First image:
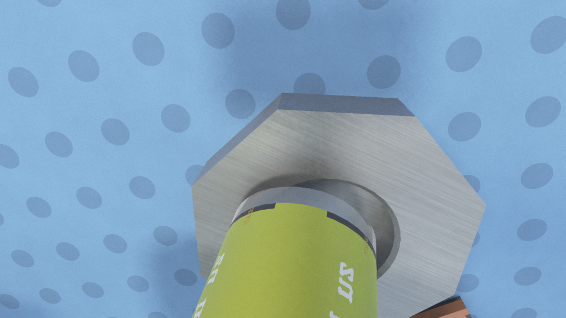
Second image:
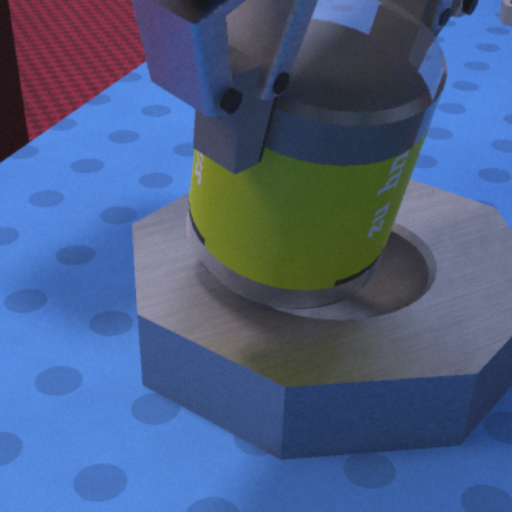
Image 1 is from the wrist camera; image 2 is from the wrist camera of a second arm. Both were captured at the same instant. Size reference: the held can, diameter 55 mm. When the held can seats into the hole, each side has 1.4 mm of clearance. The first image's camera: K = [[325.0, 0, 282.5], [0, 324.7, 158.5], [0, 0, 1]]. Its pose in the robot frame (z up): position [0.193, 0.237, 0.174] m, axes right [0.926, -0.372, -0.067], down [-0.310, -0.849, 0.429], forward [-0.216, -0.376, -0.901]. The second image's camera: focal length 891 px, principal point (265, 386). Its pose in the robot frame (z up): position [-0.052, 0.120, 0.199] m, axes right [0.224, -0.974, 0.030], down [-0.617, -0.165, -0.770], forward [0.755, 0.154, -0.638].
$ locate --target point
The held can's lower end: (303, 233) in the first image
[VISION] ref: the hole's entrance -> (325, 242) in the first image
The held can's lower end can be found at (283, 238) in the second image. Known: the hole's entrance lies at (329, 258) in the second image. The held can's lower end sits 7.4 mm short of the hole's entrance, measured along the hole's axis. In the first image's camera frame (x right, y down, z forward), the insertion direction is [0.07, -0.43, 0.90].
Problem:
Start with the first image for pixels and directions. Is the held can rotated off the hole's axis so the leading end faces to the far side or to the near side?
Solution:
Near side

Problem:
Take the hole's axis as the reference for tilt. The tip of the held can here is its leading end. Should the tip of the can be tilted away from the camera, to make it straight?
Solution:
Yes

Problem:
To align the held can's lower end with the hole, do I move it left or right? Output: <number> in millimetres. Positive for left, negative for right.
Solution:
-8.9

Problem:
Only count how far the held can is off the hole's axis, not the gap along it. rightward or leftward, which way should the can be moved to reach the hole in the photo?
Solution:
rightward

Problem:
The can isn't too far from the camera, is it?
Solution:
No, it isn't.

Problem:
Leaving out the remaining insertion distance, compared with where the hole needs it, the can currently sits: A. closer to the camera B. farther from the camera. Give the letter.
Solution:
A

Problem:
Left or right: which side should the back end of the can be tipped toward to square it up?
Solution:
Right

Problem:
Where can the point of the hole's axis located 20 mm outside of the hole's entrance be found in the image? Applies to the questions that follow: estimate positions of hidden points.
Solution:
(328, 278)

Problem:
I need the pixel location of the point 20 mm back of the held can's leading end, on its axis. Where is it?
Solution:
(293, 280)

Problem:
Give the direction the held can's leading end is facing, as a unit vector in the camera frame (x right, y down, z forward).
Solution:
[0.20, -0.63, 0.75]

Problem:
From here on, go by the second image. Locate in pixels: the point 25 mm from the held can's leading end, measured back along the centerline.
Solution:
(299, 170)

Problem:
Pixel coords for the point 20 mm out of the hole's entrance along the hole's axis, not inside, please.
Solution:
(334, 195)

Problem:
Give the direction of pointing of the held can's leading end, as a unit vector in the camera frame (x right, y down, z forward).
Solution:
[-0.15, 0.57, 0.81]

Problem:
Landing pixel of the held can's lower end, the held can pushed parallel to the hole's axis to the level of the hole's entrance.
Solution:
(282, 260)

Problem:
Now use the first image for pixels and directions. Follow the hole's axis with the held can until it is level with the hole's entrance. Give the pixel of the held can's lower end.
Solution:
(303, 222)

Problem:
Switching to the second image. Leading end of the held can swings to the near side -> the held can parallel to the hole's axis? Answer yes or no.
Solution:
Yes

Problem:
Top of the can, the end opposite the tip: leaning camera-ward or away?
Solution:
Camera-ward
